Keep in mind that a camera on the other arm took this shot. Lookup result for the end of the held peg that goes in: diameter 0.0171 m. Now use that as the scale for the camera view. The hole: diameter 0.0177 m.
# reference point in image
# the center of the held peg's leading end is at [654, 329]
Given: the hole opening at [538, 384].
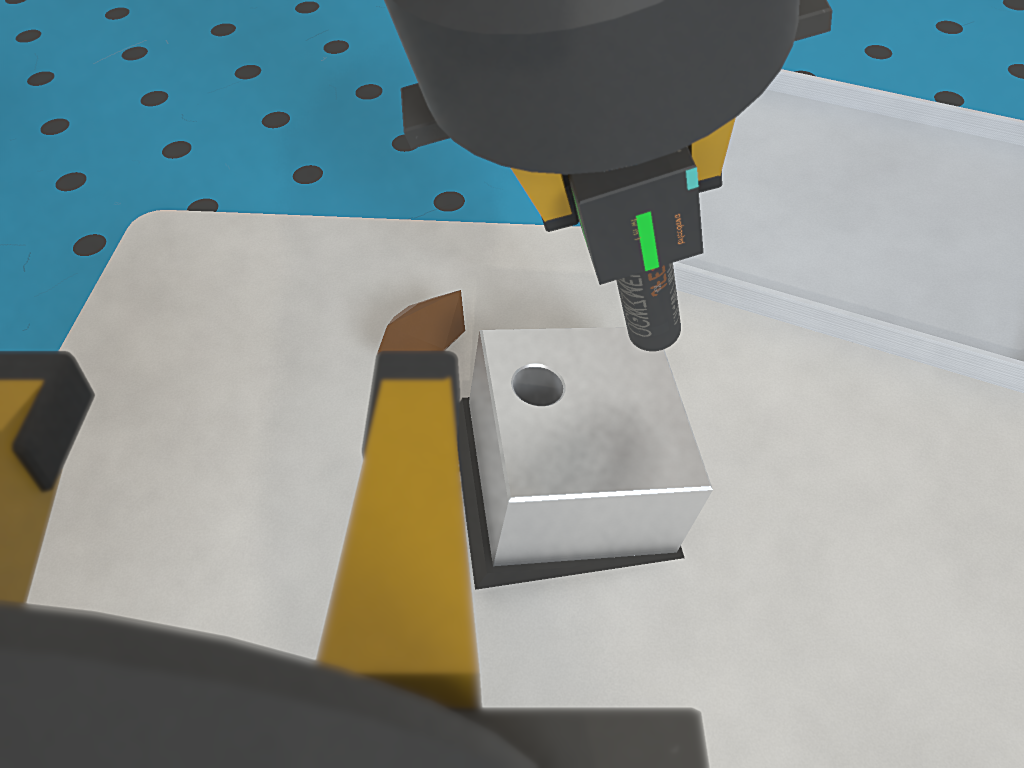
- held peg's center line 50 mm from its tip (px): [636, 227]
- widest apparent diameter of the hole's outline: 51 px
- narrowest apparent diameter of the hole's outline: 39 px
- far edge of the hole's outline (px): [544, 366]
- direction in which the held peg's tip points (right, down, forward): [0.24, 0.50, 0.83]
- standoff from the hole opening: 29.1 mm
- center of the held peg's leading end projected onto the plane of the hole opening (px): [632, 385]
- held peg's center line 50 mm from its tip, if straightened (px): [700, 206]
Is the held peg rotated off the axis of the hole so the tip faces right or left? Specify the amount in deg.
right, 18°
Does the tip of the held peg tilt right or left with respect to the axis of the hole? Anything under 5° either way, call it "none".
right
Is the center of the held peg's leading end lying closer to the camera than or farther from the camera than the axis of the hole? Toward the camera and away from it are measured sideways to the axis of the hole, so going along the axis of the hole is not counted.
farther
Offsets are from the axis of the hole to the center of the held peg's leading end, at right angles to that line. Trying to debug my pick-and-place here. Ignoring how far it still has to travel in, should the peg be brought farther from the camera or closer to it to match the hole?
Closer
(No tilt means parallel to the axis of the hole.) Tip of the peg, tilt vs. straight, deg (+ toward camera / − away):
-15°
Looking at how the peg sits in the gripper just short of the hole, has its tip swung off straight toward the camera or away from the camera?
Its tip has swung 15° away from the camera.
